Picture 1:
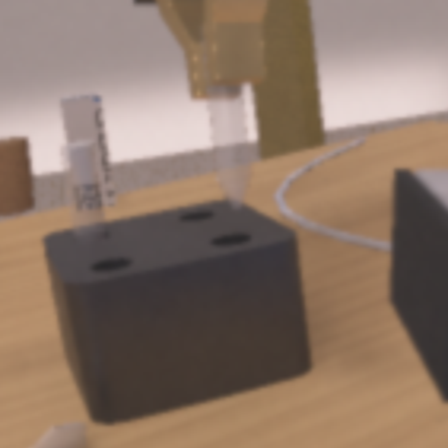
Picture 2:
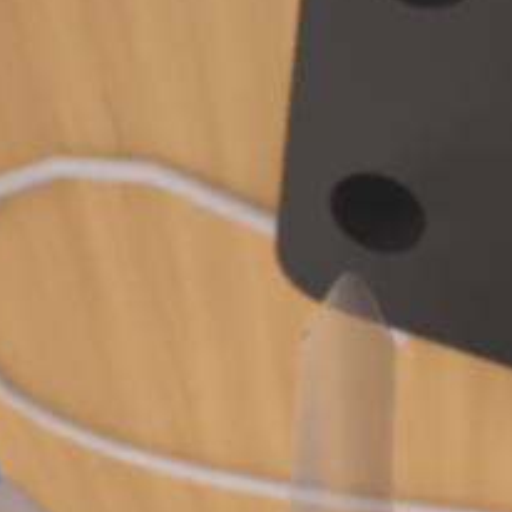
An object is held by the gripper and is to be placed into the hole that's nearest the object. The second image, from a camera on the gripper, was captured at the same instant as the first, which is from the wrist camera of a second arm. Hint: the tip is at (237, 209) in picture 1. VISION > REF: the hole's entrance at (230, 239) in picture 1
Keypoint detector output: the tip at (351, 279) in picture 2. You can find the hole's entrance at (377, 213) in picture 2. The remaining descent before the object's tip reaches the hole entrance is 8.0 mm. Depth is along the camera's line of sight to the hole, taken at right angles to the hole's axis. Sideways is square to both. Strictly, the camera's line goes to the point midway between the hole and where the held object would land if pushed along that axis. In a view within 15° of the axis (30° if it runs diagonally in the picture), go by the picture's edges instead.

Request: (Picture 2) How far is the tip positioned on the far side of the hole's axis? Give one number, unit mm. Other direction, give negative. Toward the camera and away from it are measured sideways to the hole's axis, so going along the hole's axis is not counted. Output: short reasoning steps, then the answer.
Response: Picture 2: tip at (351, 279), hole at (377, 213)
Picture 1: tip at (237, 209), hole at (230, 239)
Let g be the gap along the axis, d the offset away from picture 2's camera, and s the offset to the right in picture 2
s ≈ 0.8 mm
In picture 2 it looks 7.6 mm out along the axis: 0.68 g + 0.73 d = 7.6
In picture 1 it looks 8.0 mm out along the axis: 0.96 g + 0.02 d + 0.27 s = 8.0
Solving: g = 8.0 mm, d = 2.9 mm
So: 2.9
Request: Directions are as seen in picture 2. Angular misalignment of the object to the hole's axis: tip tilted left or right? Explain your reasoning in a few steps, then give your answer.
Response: Tip at (351, 279)
20 mm back along its center line: (344, 436)
If it were straight, that would be at (284, 409)
The difference has a component of 65.8 px right
At about 10.07 px/mm, that's 65.8 / 10.07 = 6.5 mm
Its back end leans asin(6.5 / 20) = 19° that way, so its tip points left
So: Left
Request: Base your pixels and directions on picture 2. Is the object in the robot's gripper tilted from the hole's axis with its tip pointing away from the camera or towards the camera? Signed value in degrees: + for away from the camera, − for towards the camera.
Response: -3
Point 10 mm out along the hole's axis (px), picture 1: (226, 204)
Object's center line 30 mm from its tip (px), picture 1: (226, 101)
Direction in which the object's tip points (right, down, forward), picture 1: [0.11, 0.98, -0.19]
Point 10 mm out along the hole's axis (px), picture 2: (347, 270)
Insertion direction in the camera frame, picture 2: [0.32, -0.73, 0.61]
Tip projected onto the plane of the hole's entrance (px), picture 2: (375, 233)
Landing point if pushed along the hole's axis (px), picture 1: (241, 237)
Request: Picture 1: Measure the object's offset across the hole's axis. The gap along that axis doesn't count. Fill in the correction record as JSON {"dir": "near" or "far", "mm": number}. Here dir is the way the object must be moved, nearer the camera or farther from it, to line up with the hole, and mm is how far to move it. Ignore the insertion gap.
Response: {"dir": "near", "mm": 1.0}
